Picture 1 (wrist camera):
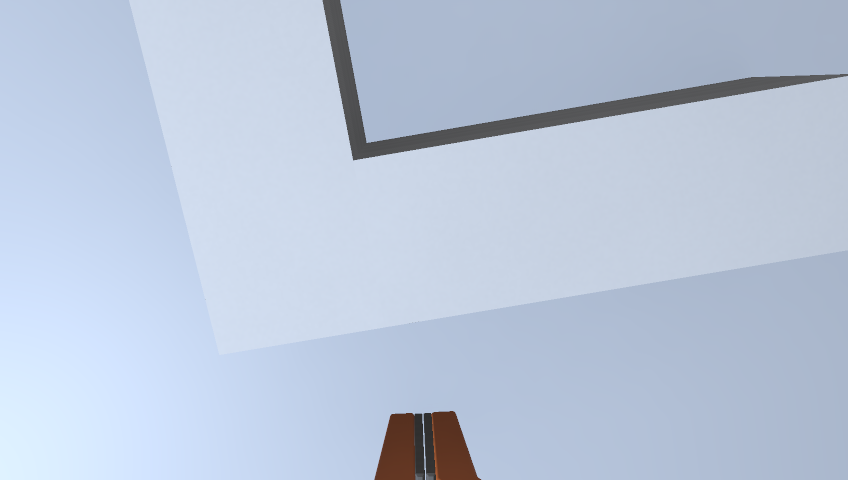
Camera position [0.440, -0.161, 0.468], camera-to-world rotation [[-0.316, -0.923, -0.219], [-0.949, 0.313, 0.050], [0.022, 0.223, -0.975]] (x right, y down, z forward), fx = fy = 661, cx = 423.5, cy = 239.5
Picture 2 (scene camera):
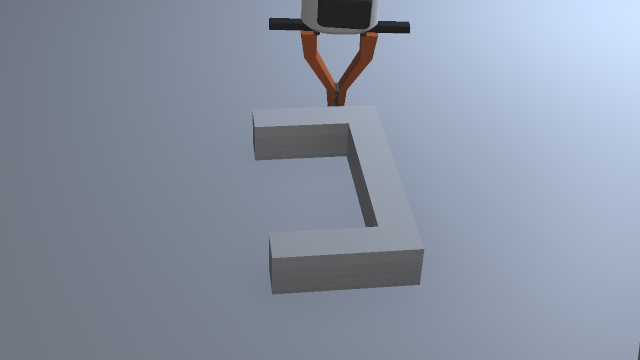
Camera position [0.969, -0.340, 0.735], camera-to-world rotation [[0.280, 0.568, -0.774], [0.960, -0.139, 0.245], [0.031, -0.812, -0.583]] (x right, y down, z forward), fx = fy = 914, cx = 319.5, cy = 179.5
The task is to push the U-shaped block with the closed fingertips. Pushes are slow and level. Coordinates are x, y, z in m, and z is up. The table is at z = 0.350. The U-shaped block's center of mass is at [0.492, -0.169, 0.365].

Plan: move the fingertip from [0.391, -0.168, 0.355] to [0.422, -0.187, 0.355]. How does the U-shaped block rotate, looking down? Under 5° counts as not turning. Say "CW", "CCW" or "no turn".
CCW
